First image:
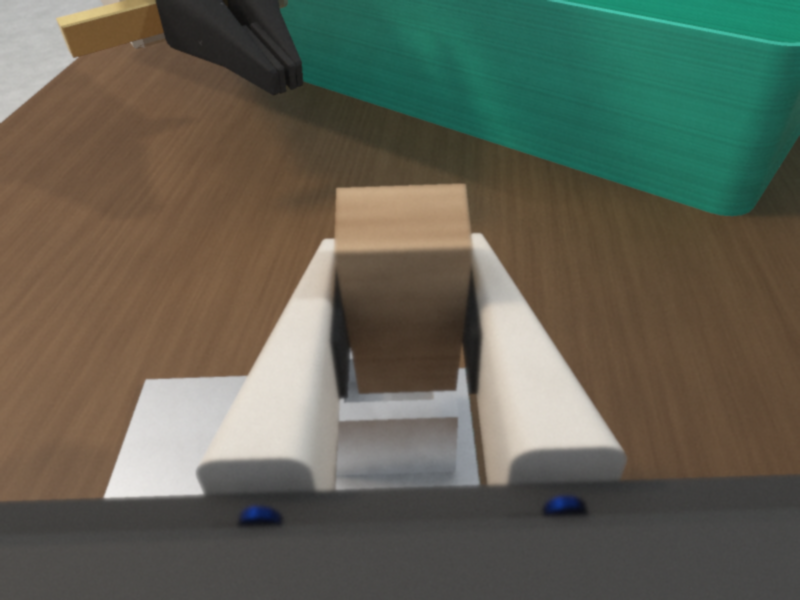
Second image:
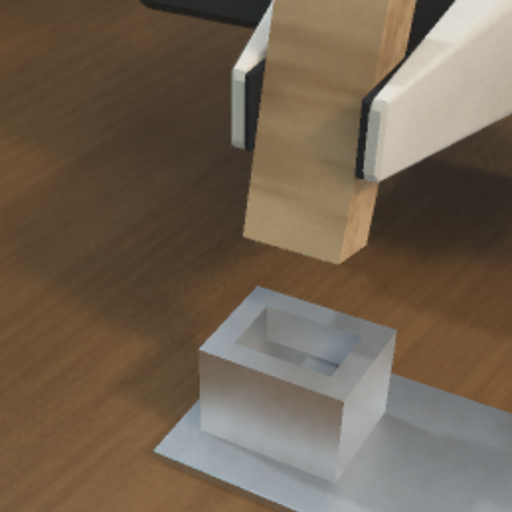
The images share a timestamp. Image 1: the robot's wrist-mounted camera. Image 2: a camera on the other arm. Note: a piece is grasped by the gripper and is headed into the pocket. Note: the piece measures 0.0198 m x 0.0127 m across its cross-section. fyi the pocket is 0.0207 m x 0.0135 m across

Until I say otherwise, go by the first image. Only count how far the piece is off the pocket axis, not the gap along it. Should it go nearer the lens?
No
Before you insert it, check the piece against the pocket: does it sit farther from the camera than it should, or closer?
Closer
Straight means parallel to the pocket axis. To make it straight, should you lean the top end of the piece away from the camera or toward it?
away
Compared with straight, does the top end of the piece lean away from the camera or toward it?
toward
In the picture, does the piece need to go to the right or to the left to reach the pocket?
It needs to go to the left.
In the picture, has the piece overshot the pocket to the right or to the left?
It has overshot to the right.
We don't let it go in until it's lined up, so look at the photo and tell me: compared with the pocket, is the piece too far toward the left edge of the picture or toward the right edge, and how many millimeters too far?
Toward the right edge, 4.1 mm
